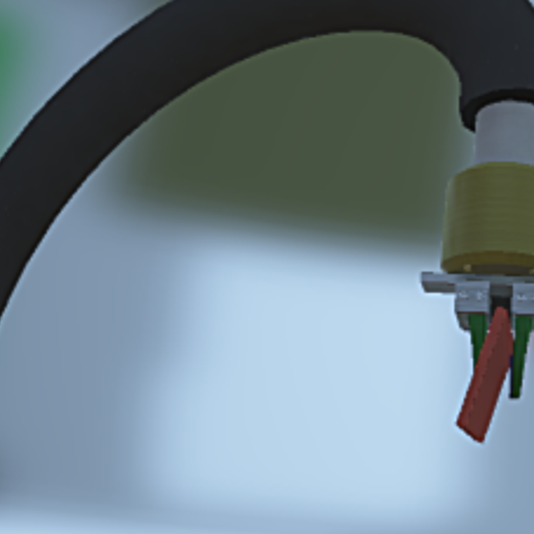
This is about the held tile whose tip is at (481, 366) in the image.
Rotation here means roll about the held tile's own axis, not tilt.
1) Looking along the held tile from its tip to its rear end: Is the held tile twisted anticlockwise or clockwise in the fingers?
clockwise
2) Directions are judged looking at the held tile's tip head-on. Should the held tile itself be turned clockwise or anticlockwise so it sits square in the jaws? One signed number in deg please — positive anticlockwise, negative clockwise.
18
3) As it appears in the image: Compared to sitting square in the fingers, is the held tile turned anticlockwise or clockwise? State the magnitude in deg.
clockwise, 18 degrees
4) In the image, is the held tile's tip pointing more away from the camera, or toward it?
toward
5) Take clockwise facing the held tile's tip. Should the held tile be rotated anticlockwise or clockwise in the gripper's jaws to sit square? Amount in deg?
anticlockwise, 18 degrees
